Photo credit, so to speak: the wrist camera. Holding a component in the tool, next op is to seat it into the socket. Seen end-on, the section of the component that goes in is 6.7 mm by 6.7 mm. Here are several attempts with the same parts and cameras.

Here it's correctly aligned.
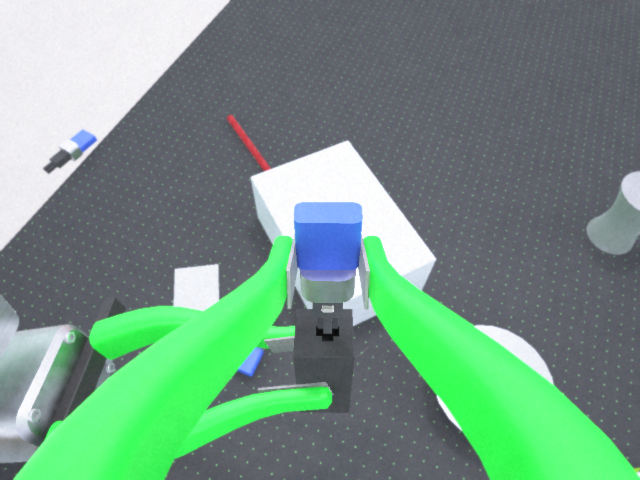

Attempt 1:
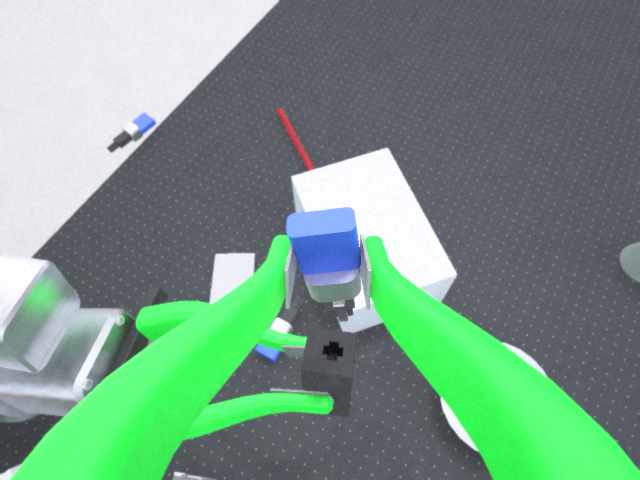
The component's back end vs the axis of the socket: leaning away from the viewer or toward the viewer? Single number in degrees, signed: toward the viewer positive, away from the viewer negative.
5
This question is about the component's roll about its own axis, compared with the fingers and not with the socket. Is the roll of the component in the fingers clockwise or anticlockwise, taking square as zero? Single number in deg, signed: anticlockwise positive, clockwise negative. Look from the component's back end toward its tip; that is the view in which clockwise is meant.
3
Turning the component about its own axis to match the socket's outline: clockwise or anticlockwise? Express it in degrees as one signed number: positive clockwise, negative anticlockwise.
10
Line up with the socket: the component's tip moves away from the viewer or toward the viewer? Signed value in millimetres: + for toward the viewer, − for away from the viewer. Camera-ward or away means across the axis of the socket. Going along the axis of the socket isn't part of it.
0.3

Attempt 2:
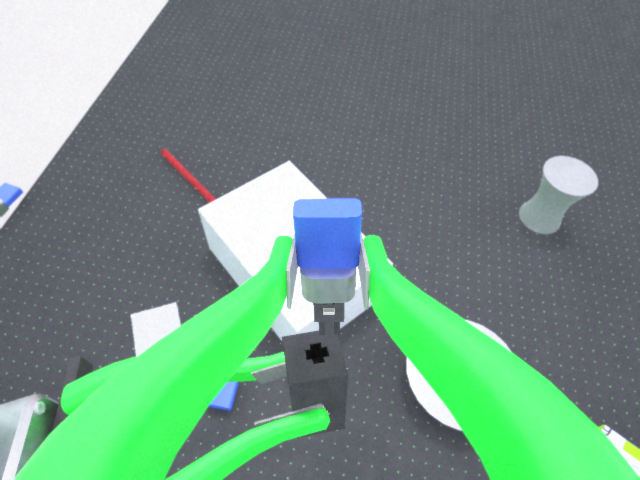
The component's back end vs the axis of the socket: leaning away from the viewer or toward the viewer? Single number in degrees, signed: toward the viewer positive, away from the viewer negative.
-3
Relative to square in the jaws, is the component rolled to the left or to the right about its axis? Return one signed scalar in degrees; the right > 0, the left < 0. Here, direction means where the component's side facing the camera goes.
0
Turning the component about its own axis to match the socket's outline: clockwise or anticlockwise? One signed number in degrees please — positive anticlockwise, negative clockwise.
11
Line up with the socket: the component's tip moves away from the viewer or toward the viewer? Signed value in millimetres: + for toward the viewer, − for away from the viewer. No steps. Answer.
1.2

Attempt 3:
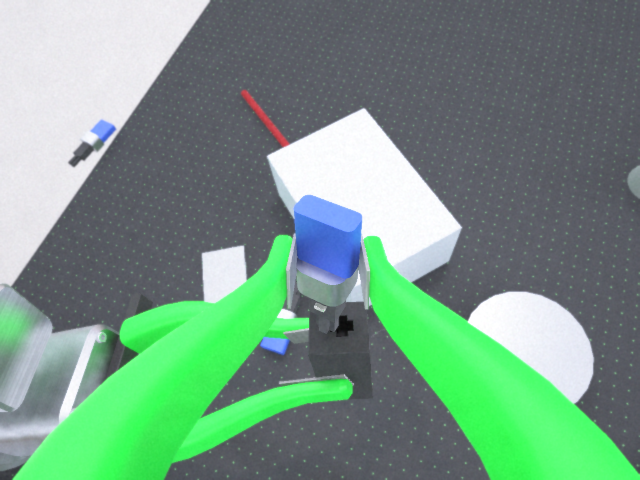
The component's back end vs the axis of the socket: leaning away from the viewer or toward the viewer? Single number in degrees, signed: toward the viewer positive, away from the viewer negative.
-4
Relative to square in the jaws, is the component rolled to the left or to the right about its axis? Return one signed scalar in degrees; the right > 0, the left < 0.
-29
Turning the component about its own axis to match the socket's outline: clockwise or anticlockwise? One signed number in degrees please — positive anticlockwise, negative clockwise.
29

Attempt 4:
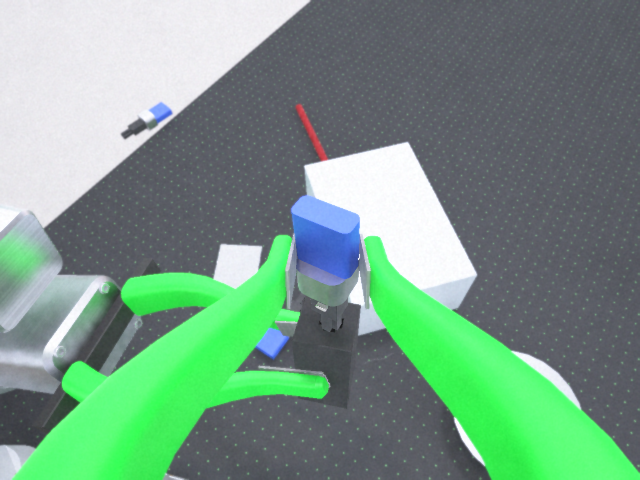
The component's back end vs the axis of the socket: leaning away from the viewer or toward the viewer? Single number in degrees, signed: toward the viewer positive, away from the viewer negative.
1
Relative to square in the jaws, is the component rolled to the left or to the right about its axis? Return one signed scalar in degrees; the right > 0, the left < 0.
-30
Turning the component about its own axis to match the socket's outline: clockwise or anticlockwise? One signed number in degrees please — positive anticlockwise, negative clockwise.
18
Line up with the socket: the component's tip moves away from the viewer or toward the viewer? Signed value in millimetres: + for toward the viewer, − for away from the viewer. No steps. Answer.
-1.4

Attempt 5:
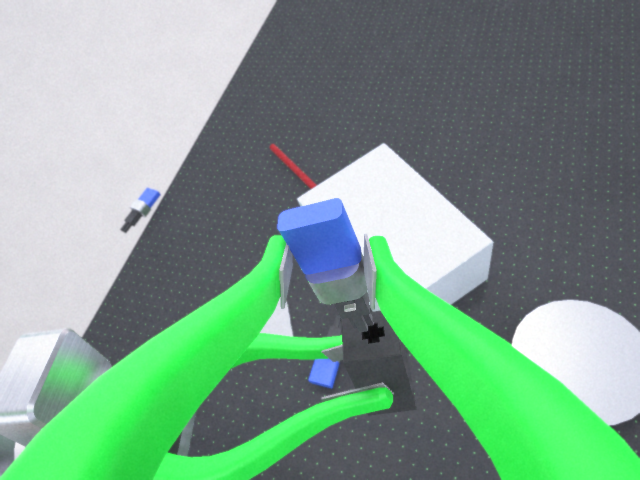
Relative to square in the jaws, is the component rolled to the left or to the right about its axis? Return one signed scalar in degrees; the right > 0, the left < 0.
0
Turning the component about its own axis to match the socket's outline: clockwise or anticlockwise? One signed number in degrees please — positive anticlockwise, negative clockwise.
2
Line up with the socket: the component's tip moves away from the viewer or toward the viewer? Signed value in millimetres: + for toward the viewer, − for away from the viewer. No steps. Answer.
-2.5

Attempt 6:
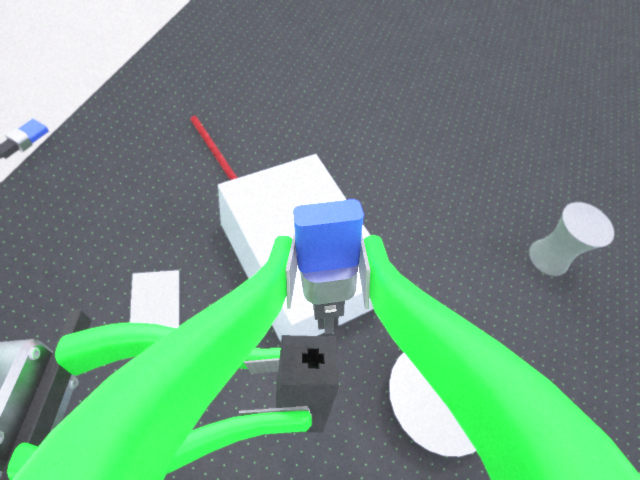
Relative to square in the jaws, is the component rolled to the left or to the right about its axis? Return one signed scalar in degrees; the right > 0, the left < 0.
10
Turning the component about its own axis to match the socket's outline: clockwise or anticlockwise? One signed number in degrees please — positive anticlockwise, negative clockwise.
-7
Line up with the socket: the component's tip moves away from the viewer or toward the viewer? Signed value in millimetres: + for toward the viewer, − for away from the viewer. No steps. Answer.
4.7

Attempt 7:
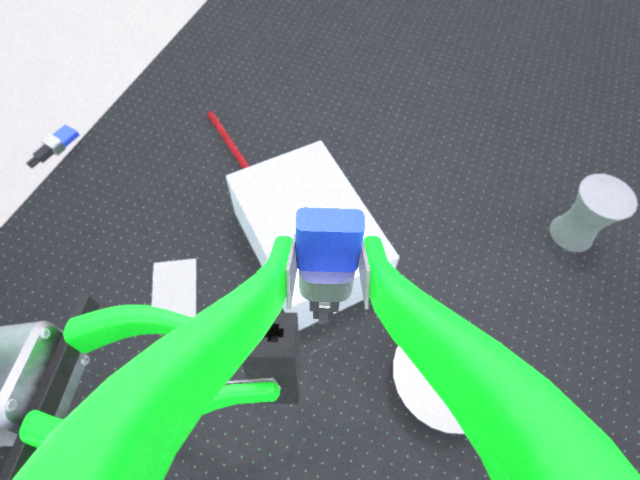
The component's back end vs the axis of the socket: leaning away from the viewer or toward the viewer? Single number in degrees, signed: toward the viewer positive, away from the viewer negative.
5
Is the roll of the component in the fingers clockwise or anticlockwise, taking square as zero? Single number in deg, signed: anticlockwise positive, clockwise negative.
0
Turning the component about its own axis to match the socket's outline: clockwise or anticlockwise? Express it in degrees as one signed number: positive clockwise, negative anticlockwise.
0
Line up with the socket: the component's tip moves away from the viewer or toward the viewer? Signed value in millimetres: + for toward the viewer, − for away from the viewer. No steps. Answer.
-5.8
